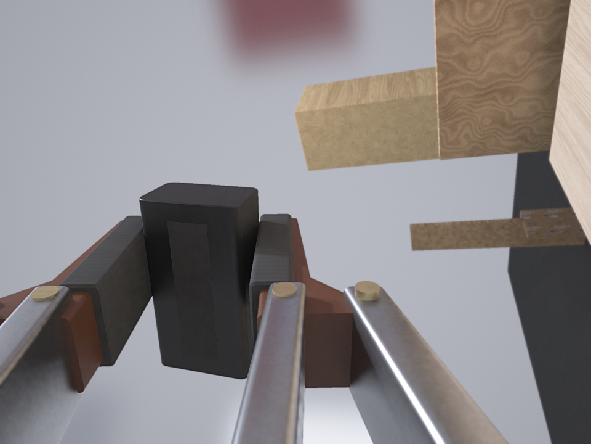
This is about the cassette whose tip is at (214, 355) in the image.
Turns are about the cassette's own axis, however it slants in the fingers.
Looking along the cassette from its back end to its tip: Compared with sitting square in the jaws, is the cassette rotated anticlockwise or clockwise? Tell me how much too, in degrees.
clockwise, 15°
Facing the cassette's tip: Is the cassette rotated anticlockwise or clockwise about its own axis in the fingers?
anticlockwise
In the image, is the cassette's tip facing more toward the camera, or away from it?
away
